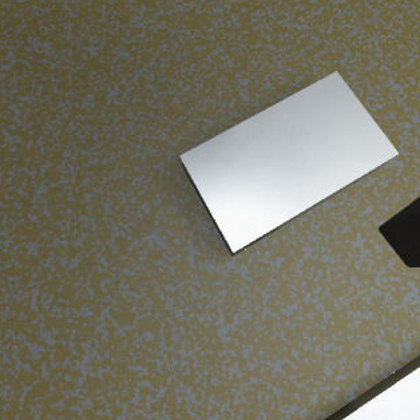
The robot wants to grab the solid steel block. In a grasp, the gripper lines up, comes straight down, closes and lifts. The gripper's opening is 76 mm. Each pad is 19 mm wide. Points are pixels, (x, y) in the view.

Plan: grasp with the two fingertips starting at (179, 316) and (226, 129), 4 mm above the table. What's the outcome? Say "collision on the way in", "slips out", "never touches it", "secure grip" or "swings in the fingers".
collision on the way in
